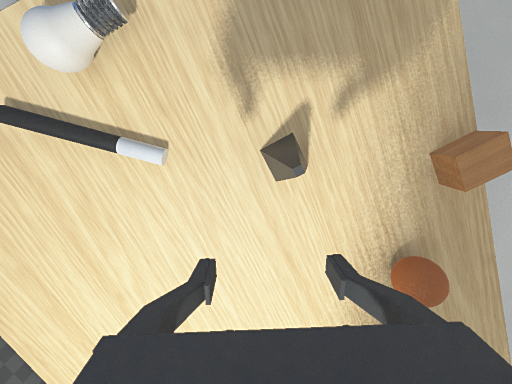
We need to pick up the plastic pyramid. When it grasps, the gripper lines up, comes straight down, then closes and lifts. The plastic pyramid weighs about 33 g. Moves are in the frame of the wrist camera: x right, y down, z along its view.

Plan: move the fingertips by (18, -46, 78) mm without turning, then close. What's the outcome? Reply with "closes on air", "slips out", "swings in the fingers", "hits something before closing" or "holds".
slips out

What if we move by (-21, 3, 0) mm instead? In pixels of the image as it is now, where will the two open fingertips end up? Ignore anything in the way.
(176, 272) and (286, 269)

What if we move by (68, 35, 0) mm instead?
(347, 335) and (455, 331)

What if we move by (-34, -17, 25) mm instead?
(169, 227) and (260, 224)

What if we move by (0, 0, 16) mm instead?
(221, 258) and (317, 255)

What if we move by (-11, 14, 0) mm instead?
(194, 294) and (304, 290)

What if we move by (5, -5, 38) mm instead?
(233, 241) and (316, 239)

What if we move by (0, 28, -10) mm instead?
(212, 331) and (331, 327)

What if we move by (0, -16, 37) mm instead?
(225, 225) and (309, 222)
